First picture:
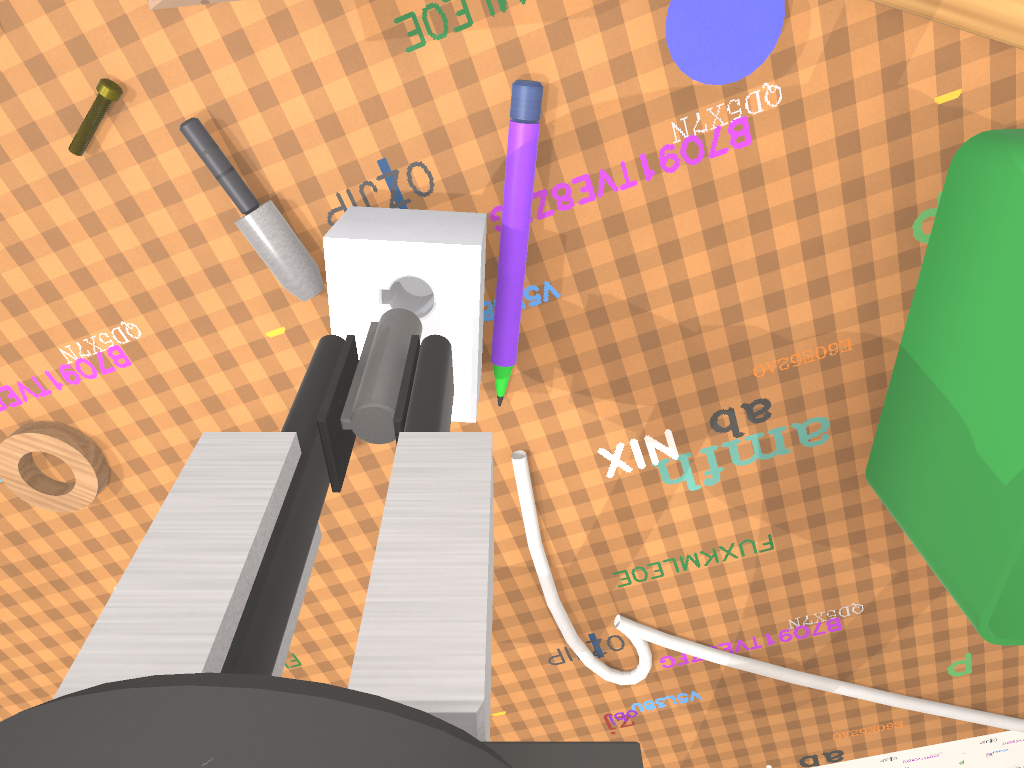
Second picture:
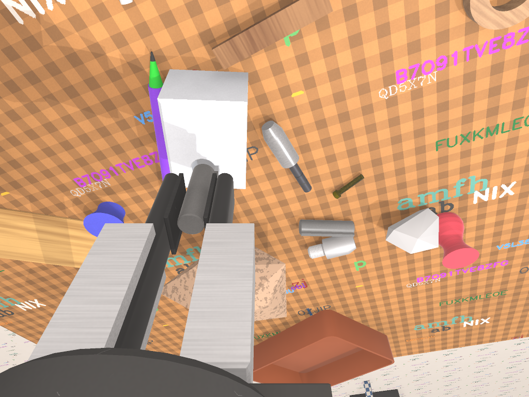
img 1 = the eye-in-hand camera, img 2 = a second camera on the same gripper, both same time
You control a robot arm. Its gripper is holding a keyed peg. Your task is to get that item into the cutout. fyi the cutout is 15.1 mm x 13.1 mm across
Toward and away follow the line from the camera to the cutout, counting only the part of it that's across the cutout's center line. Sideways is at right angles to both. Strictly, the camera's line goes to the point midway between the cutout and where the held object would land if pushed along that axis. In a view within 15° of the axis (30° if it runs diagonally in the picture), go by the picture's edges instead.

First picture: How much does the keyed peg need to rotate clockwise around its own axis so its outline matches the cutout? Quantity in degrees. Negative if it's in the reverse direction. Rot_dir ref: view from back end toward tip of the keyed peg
3
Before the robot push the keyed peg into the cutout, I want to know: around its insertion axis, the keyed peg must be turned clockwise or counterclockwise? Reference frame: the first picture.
Clockwise
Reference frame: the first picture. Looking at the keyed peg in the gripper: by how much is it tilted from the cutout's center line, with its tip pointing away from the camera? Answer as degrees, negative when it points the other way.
-6
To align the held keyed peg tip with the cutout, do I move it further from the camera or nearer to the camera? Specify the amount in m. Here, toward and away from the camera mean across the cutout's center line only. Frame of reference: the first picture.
Nearer, 0.005 m
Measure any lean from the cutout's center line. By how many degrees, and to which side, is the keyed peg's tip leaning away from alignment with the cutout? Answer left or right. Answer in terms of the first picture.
4 degrees, left
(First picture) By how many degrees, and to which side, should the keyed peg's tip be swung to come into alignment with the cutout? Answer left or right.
4 degrees, right
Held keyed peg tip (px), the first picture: (400, 325)
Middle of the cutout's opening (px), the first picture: (411, 299)
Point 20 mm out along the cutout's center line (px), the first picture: (399, 328)
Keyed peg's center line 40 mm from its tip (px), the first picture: (377, 418)
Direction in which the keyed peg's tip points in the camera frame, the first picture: [0.00, -0.59, 0.81]
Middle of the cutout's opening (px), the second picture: (203, 168)
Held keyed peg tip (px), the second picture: (203, 172)
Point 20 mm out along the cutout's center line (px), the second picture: (199, 193)
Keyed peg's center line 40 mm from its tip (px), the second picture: (191, 221)
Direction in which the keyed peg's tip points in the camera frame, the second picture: [0.00, -0.59, 0.81]
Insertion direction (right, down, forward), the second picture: [-0.02, -0.69, 0.73]
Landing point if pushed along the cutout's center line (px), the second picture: (205, 162)
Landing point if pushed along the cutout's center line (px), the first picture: (405, 313)
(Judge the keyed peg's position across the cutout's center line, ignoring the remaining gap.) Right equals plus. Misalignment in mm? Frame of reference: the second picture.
1 mm
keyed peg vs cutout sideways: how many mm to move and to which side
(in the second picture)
1 mm, left
